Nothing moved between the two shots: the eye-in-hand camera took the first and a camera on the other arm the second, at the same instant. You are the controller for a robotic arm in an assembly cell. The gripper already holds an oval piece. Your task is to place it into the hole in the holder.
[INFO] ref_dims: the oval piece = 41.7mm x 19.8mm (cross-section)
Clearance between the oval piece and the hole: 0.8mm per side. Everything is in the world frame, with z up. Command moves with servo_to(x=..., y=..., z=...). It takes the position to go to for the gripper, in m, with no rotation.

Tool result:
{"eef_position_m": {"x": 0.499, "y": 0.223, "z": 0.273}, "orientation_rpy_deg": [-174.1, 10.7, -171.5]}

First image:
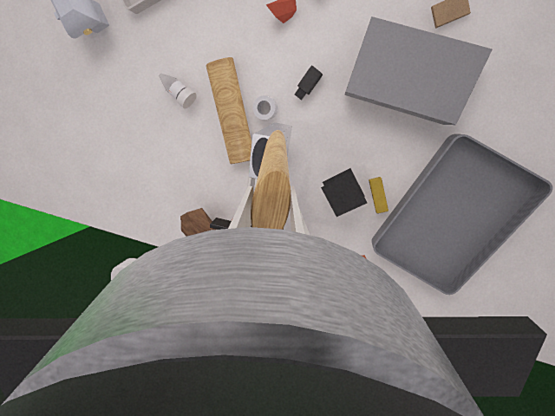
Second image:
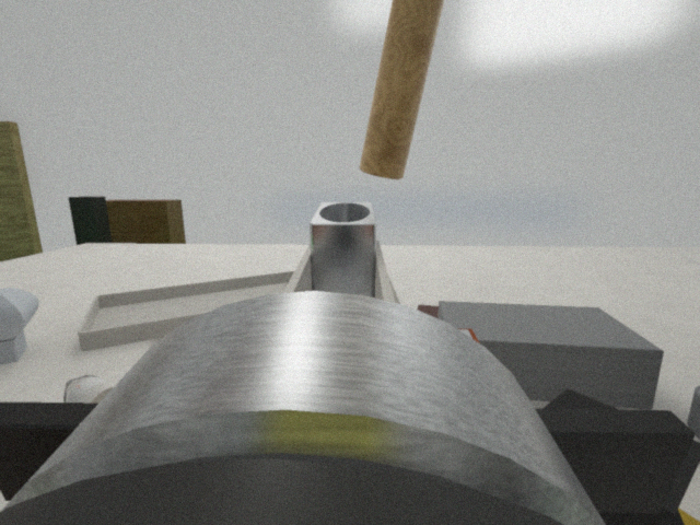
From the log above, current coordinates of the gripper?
{"x": 0.499, "y": 0.223, "z": 0.273}
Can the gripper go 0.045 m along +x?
servo_to(x=0.544, y=0.223, z=0.273)
